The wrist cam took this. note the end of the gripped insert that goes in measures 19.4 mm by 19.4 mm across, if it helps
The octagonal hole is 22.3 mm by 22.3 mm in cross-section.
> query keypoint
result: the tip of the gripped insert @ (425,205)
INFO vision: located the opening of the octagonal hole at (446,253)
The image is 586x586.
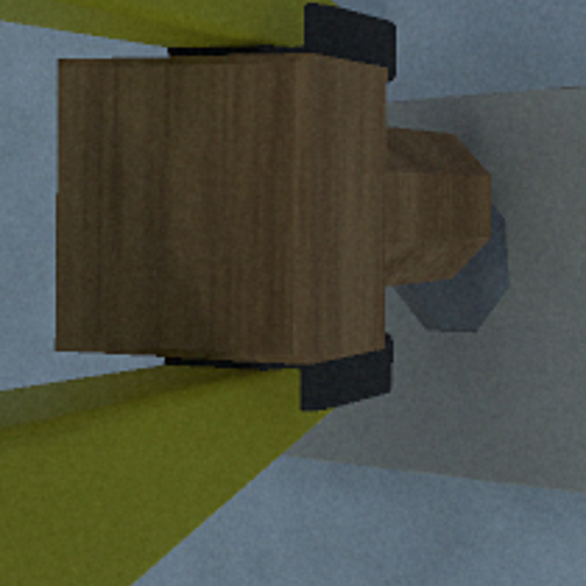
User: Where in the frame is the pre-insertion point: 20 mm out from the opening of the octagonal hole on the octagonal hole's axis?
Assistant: (335,269)
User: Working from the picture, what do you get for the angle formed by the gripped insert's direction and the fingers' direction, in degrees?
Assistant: 0.3
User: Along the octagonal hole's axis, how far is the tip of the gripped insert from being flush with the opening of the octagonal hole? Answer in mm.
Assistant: 6.6 mm
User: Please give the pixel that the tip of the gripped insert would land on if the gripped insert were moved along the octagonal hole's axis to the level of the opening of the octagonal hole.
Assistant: (460,202)
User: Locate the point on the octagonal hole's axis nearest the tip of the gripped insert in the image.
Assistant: (411,258)
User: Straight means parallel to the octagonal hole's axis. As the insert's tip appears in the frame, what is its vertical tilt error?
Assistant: Tip tilted down
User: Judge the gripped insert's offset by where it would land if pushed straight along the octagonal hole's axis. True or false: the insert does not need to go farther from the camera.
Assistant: False
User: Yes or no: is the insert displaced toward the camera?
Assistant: Yes
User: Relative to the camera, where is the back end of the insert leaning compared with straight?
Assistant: Toward the camera
